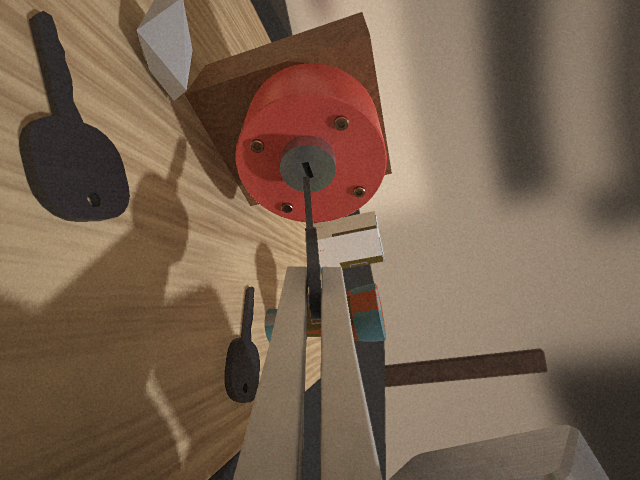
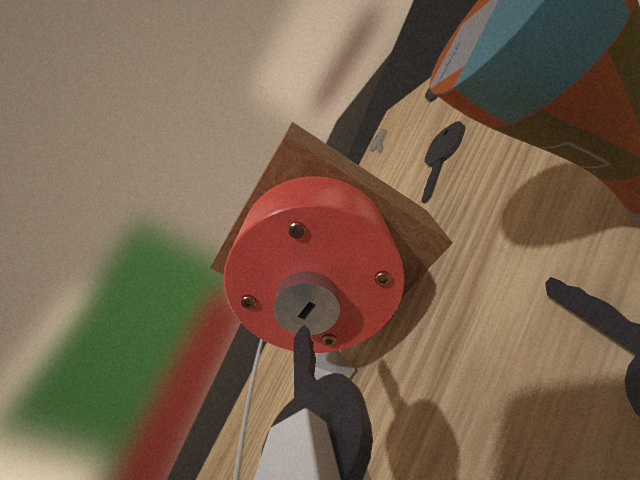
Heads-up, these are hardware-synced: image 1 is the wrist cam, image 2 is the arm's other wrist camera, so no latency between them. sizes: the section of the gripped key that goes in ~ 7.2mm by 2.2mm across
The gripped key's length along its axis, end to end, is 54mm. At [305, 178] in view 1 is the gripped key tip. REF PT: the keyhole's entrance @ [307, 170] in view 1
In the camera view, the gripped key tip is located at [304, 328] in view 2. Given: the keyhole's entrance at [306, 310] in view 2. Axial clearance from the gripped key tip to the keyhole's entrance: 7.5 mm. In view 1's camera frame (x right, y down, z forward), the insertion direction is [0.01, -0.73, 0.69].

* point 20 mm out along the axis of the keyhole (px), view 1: [306, 202]
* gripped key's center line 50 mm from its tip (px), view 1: [314, 300]
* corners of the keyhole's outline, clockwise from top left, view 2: [309, 301], [316, 304], [304, 319], [297, 316]
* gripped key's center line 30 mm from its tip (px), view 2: [308, 401]
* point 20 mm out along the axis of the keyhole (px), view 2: [305, 356]
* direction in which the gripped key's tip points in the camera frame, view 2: [-0.08, -0.30, 0.95]
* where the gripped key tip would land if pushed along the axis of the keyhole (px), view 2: [304, 313]
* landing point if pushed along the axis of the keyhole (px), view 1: [306, 167]
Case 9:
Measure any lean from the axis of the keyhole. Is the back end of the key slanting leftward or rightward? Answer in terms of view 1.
It slants rightward.
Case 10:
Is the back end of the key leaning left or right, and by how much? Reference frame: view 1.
Right, 5.6°
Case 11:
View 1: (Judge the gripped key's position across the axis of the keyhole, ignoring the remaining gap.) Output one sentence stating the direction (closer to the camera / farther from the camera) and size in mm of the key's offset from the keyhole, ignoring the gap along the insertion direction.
The key is 1 mm closer to the camera.
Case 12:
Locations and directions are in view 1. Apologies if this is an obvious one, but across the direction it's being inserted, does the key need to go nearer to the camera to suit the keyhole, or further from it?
further
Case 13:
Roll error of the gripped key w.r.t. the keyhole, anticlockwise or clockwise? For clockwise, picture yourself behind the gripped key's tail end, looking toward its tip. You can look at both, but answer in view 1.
clockwise
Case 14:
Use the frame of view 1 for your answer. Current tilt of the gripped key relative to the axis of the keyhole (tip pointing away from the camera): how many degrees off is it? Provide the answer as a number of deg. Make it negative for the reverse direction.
-9.4
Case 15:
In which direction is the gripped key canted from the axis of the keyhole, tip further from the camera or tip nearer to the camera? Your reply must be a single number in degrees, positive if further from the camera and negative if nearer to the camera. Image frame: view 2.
+10.3
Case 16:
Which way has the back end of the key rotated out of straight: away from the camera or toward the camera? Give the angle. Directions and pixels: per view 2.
Toward the camera, 10.3°
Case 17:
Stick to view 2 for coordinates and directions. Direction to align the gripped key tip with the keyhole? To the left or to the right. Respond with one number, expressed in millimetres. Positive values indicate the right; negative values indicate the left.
+1
